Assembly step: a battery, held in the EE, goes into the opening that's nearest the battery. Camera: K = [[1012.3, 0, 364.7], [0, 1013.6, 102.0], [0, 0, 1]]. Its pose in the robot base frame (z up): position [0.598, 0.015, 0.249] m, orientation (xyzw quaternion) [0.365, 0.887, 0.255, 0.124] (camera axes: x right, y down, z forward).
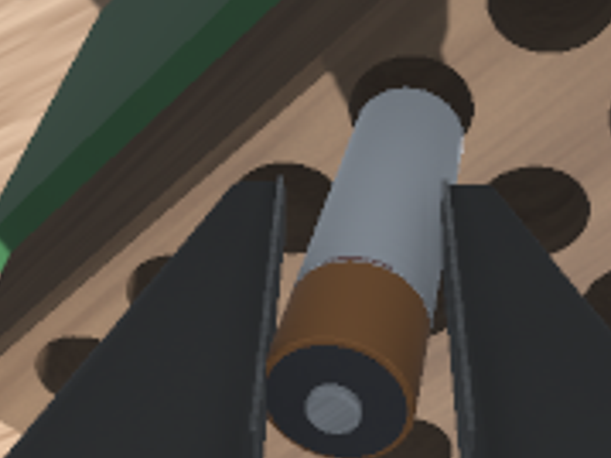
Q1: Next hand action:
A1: Swing the battery's tail end 7.6 degrees right and 6.2 degrees to the far side, pivoting on its leading end. Shift the battery 0.0022 m to the near side. Then push it straight in.
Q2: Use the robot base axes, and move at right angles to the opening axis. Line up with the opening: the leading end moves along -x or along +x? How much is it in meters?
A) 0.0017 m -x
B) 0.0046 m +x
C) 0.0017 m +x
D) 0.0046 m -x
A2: A
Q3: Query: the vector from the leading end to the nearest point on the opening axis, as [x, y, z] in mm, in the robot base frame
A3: [-1.7, -1.5, 0.0]
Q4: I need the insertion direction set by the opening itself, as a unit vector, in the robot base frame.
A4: [0.00, 0.00, -1.00]
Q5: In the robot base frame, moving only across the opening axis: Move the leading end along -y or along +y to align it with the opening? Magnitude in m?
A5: -y, 0.0015 m
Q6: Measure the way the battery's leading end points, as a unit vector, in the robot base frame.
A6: [-0.02, 0.17, -0.99]
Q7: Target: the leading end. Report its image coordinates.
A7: (409,135)
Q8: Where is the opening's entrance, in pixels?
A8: (411,110)
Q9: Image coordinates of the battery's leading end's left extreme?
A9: (356,132)
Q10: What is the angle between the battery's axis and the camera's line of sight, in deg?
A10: 29.4 degrees
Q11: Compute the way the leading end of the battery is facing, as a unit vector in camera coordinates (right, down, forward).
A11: [0.17, -0.45, 0.88]
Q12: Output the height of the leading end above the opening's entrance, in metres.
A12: 0.0027 m
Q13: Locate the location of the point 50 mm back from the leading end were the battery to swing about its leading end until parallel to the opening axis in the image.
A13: (410,451)
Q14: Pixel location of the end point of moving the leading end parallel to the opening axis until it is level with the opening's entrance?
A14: (409,124)
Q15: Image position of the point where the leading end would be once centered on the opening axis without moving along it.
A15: (411,121)
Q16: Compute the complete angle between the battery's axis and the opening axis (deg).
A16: 9.8 degrees
